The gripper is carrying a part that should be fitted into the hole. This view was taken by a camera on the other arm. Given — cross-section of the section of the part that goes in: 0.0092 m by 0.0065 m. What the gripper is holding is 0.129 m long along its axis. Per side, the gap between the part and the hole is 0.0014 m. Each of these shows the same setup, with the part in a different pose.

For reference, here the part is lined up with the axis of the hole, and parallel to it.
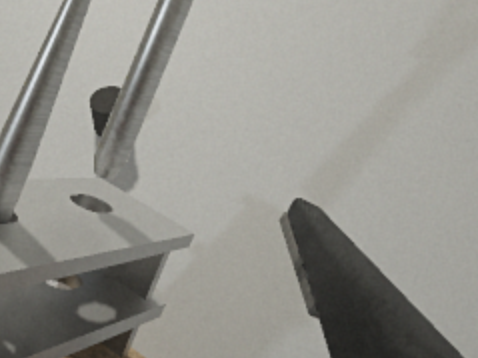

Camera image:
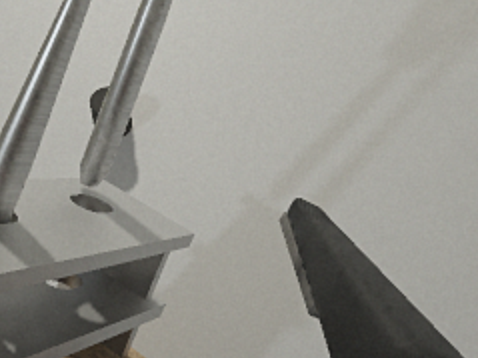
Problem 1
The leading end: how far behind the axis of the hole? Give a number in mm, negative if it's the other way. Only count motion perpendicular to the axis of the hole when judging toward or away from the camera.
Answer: 9.1
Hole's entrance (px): [91, 203]

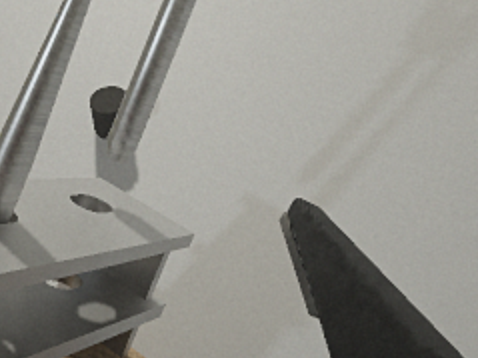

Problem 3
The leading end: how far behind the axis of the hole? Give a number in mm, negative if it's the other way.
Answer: 7.9
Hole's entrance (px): [91, 203]

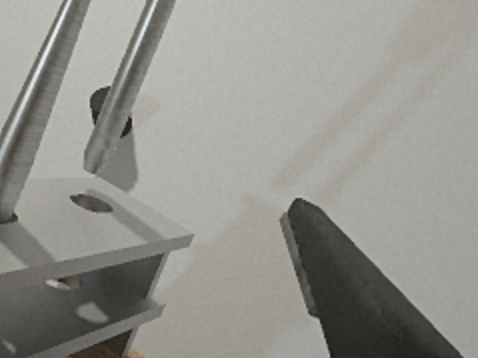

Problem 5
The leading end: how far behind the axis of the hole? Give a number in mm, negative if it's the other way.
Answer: 11.3
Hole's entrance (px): [91, 203]
